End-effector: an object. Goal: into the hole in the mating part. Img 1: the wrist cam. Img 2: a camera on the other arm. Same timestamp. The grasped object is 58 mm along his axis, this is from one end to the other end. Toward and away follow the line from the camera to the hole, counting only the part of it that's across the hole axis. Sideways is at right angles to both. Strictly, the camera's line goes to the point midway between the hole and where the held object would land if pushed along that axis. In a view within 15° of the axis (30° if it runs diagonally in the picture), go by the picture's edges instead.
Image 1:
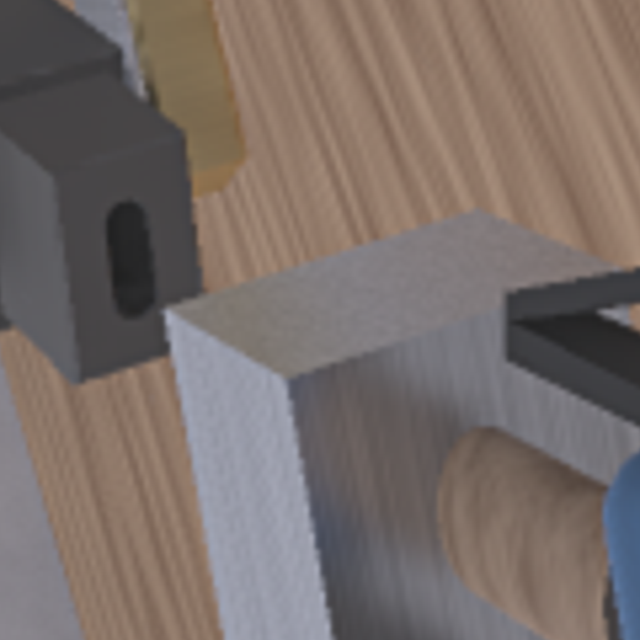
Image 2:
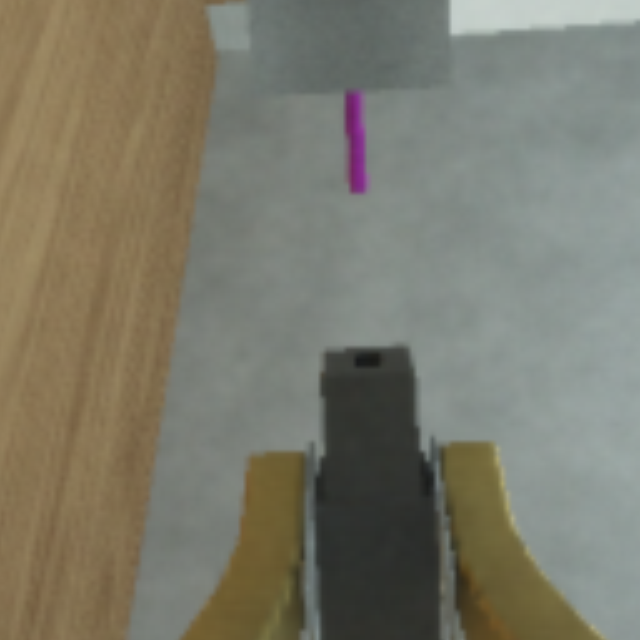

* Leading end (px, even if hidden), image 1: (264, 378)
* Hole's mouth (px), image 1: (131, 260)
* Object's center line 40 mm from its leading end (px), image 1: (591, 571)
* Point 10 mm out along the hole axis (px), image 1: (192, 313)
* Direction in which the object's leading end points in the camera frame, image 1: [-0.38, 0.00, 0.93]
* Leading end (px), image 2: (357, 186)
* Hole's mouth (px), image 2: (367, 360)
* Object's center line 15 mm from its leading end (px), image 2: (351, 60)
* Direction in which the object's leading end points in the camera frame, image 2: [0.05, 0.98, 0.19]
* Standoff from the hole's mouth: 20.6 mm
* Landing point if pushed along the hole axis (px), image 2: (366, 359)
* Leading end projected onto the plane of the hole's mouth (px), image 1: (132, 263)
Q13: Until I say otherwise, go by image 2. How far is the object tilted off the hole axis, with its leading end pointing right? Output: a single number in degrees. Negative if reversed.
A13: 0
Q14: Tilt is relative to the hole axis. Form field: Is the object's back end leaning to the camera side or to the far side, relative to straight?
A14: The back end leans 9° to the camera side.
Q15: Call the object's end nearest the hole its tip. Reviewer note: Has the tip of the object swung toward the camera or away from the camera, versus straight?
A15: The tip has swung 9° away from the camera.
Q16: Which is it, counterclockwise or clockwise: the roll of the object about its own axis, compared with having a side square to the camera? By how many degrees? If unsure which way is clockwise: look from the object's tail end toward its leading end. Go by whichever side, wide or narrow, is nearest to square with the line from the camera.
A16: Unclear from this view: probably between 23° clockwise and 13° counterclockwise. I'd look again from closer, or from another side.
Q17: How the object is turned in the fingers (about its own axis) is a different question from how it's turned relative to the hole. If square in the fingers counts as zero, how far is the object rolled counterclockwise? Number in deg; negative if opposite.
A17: 11
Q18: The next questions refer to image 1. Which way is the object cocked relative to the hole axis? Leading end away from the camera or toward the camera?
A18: Away
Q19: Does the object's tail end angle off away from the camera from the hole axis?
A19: No
